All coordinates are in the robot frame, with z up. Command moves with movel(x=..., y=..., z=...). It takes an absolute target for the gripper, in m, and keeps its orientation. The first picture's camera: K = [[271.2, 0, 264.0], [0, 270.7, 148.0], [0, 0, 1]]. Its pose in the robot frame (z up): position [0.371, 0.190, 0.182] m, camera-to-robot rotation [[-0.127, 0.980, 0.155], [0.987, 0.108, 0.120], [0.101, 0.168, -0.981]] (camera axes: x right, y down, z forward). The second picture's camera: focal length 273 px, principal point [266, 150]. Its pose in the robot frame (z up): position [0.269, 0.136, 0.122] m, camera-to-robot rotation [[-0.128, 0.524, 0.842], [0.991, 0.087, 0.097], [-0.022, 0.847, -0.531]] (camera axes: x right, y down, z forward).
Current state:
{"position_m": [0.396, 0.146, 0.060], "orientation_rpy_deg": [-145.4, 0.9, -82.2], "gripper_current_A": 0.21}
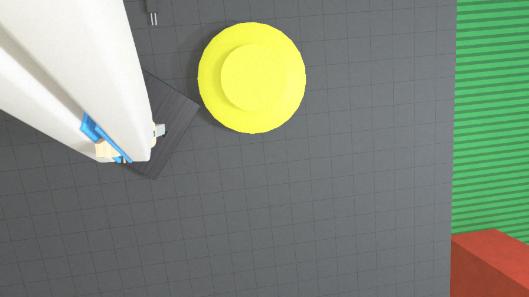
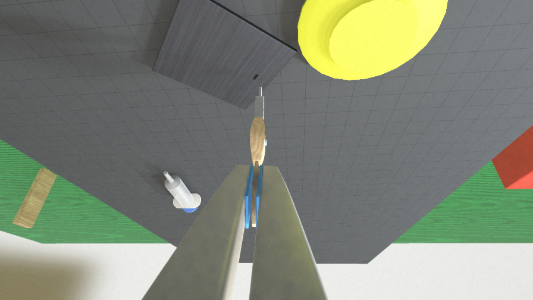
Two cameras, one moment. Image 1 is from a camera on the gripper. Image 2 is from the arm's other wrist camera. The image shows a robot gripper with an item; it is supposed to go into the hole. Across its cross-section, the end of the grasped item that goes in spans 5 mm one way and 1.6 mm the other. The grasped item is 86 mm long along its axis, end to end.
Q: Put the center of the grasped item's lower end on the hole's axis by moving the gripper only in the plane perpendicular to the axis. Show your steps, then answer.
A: Now at [0.396, 0.146, 0.060]
Move by [0.007, -0.004, 0.000]
x: 0.396 + 0.007 = 0.403
y: 0.146 - 0.004 = 0.142
z: 0.060 + 0.000 = 0.060
=> movel(x=0.403, y=0.142, z=0.060)
